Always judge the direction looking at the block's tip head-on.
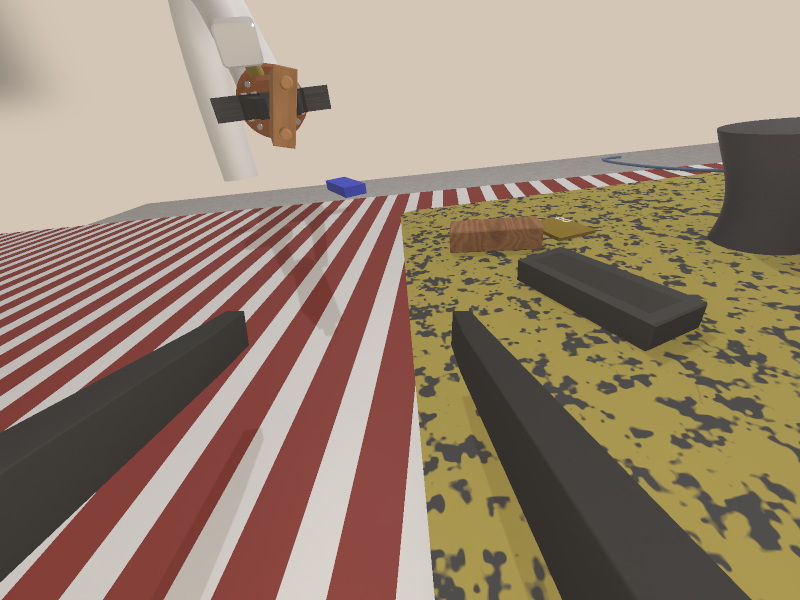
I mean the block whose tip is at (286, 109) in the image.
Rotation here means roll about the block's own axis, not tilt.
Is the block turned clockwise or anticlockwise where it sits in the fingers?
Clockwise
